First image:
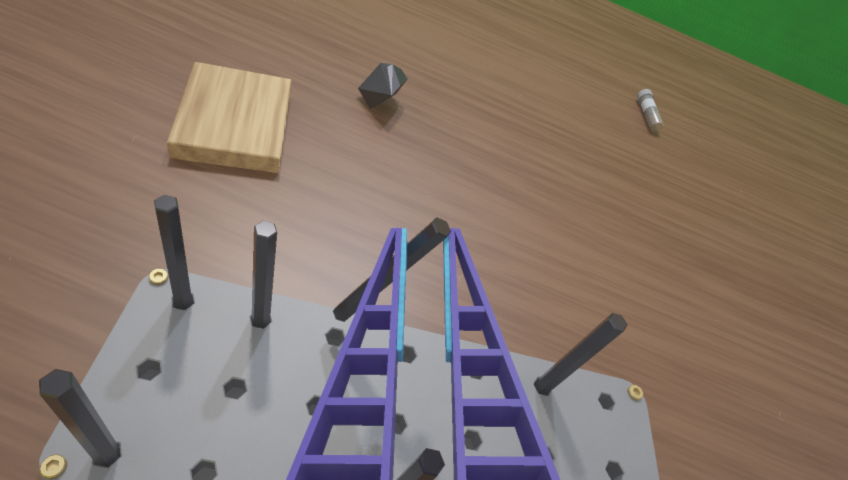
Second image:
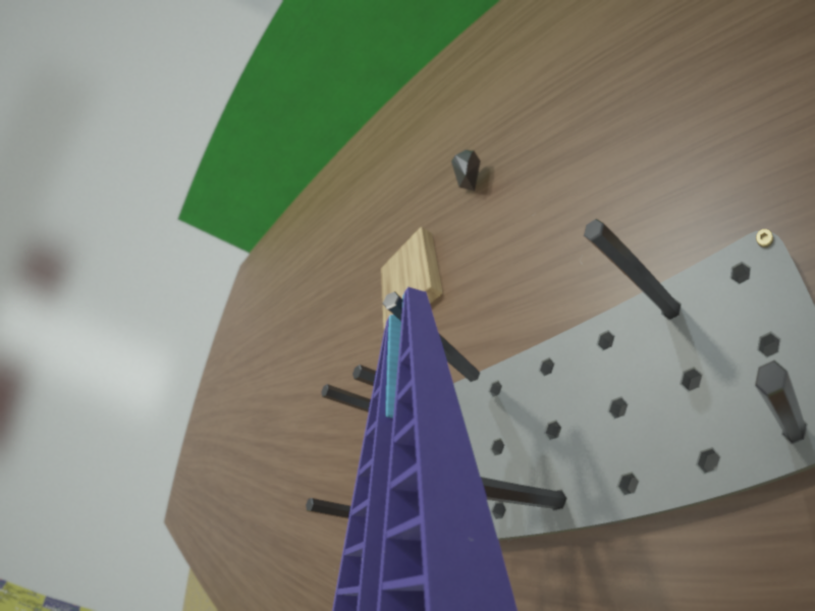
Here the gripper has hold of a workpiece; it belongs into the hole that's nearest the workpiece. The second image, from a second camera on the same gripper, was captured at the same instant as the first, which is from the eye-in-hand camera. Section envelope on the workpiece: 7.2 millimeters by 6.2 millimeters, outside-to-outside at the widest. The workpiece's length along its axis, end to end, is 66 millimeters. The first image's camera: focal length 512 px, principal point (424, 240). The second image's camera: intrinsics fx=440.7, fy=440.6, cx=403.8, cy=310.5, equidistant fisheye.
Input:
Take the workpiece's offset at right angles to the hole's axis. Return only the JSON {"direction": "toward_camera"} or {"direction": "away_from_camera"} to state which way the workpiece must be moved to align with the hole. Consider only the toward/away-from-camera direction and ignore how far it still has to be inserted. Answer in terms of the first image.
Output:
{"direction": "toward_camera"}

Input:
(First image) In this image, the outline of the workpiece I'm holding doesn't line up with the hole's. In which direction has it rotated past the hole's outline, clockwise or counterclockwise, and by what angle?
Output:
Counterclockwise, 6°.

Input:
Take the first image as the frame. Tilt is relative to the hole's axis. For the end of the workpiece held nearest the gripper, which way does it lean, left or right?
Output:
right

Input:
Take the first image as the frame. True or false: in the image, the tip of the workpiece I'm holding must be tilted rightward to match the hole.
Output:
True

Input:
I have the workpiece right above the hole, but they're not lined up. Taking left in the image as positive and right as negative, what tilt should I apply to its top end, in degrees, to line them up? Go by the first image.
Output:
19°
